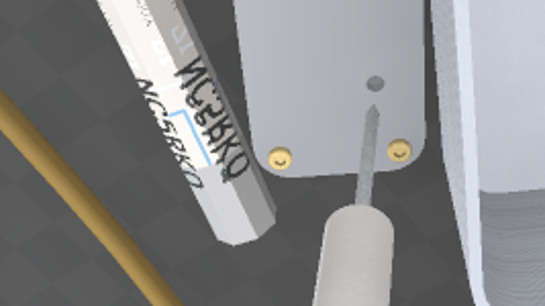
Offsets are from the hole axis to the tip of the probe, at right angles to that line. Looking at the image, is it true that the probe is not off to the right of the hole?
Yes
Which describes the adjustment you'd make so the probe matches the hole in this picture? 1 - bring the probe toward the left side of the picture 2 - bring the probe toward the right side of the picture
2
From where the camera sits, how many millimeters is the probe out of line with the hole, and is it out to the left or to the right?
1 mm, to the left
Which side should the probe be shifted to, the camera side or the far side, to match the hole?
The far side, 2 mm.
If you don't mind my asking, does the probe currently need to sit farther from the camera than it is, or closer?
farther
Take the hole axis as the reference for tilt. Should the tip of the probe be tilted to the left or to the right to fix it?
The tip should be tilted to the left.
